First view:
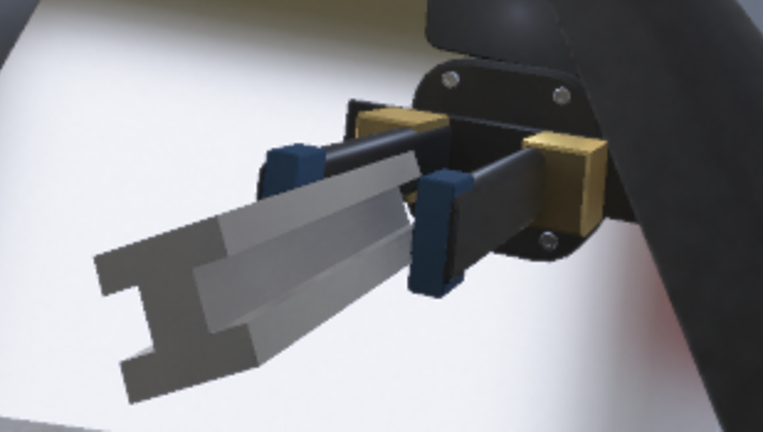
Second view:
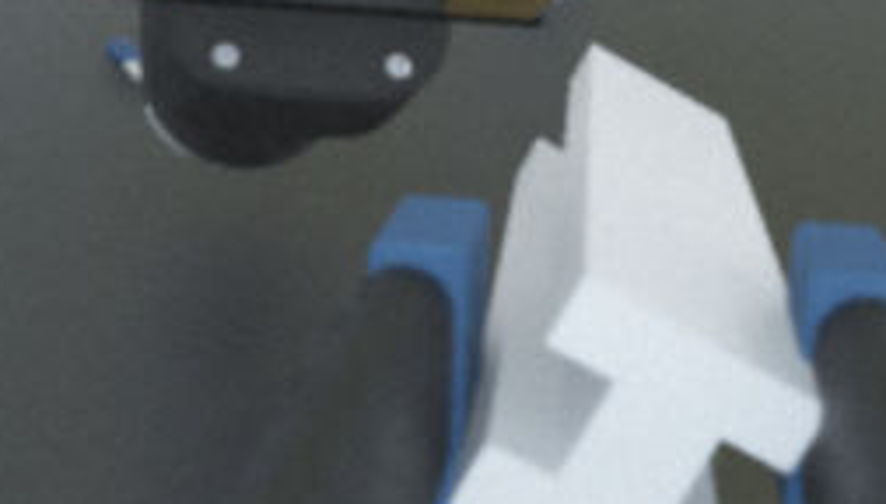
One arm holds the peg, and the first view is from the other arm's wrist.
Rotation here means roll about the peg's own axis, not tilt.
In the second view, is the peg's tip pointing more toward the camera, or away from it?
away
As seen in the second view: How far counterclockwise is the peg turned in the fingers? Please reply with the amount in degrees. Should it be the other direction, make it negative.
-26
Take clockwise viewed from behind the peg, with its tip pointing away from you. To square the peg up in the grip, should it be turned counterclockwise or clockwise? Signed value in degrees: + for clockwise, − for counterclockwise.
-26
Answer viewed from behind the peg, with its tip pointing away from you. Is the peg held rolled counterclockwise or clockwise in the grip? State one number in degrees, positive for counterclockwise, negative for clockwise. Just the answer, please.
-26
